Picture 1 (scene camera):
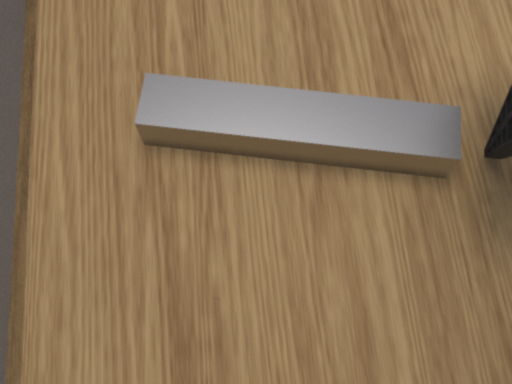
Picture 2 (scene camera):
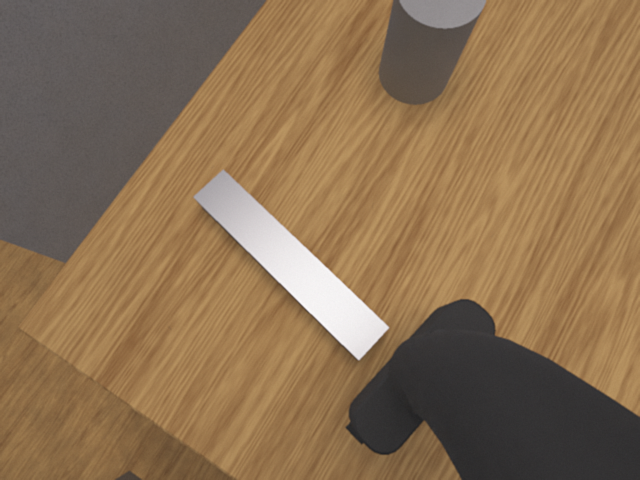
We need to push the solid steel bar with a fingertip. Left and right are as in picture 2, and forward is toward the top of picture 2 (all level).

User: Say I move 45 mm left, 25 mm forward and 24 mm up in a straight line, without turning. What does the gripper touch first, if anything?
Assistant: The solid steel bar
